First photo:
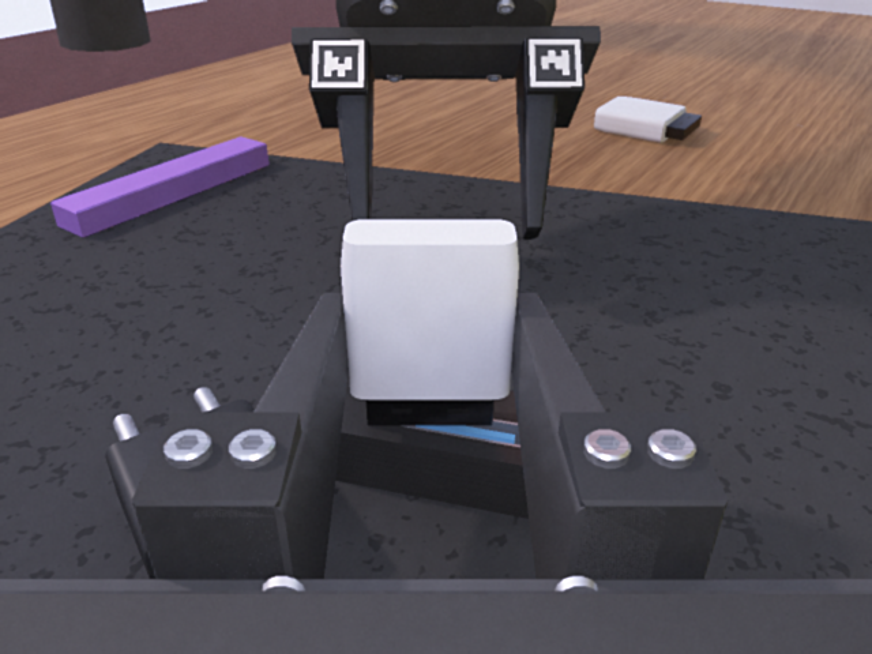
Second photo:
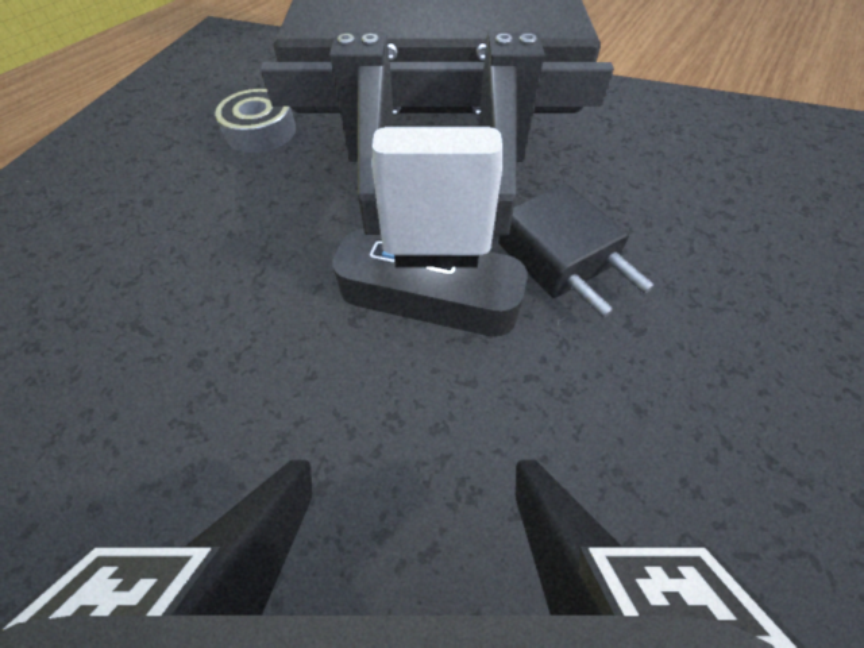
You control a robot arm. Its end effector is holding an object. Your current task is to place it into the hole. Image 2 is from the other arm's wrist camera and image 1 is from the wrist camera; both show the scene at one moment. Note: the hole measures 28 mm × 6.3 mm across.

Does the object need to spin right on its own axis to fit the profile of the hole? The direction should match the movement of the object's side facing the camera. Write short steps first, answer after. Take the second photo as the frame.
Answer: Across its tip, its midline runs from (395, 262) to (477, 262)
Matched to the hole, that would run from (397, 254) to (476, 270)
So it's rolled about 15° right
Final answer: no
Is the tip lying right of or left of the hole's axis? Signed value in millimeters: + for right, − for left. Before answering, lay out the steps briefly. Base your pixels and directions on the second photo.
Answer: Tip at (436, 262), hole at (413, 256)
Gap along the axis ≈ 0.2 mm
Pushed straight in, it lands at (436, 262)
Its miss has a component of 22.6 px right
Scale that way ≈ 2.96 px/mm
Offset = 22.6 / 2.96 = 7.6 mm
Final answer: +7.6
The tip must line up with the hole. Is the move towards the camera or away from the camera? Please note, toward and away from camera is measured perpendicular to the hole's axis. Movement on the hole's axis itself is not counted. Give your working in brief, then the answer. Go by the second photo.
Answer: The second photo: tip at (436, 262), hole at (413, 256)
The first photo: tip at (429, 418), hole at (465, 425)
Let g be the gap along the axis, d the offset away from the second photo's camera, and s the offset to the right in the second photo
s ≈ 7.6 mm
In the second photo it looks -2.1 mm out along the axis: 0.68 g + 0.73 d - 0.03 s = -2.1
In the first photo it looks 1.4 mm out along the axis: 0.76 g - 0.64 d - 0.06 s = 1.4
Solving: g = 0.2 mm, d = -2.7 mm
Final answer: away
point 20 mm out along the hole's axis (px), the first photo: (467, 350)
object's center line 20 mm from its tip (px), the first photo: (429, 343)
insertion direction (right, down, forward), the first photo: [0.00, 0.84, 0.54]
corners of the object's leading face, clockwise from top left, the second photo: (395, 255), (477, 255), (477, 268), (394, 268)
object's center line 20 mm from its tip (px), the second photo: (436, 216)
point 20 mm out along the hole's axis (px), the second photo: (411, 211)
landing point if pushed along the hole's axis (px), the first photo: (429, 418)
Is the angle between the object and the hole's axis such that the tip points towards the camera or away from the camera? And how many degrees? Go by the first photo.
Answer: 0 degrees
